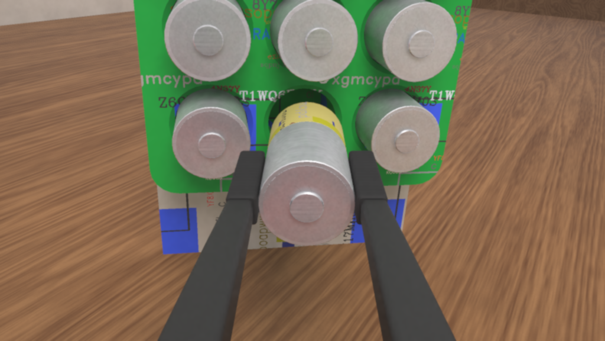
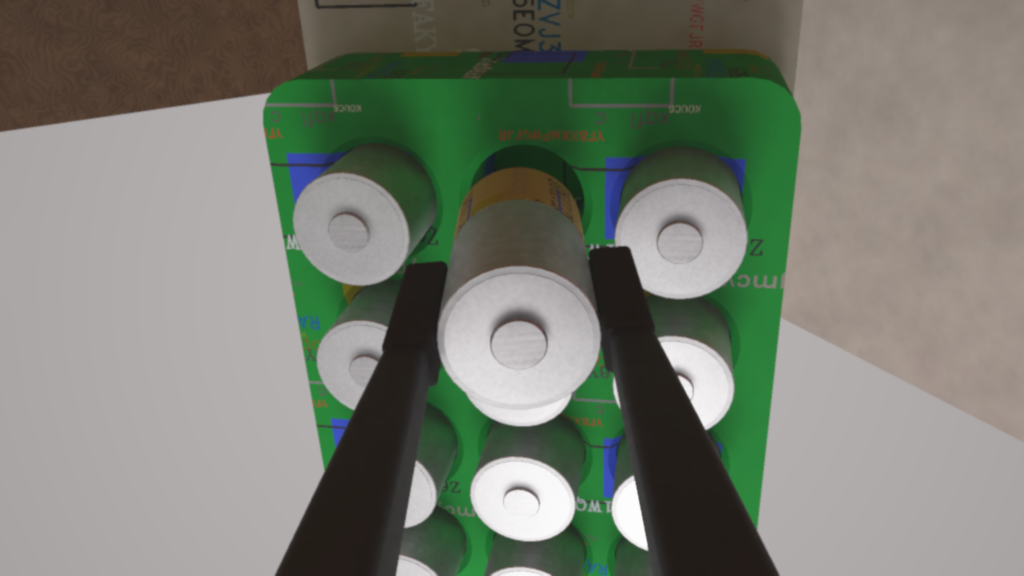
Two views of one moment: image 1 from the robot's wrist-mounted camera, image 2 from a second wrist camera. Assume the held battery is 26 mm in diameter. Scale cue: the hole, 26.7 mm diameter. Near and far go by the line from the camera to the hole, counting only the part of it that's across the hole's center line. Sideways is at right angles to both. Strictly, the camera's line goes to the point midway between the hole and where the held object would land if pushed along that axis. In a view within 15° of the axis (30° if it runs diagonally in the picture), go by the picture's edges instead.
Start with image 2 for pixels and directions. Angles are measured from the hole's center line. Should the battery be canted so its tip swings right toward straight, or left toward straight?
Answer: Right

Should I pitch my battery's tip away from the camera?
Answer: No.

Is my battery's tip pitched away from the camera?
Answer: Yes.

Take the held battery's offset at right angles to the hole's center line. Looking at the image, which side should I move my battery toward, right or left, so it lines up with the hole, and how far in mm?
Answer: Left, 1 mm

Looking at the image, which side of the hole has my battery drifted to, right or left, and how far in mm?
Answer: Right, 1 mm

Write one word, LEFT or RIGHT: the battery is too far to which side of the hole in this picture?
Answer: RIGHT
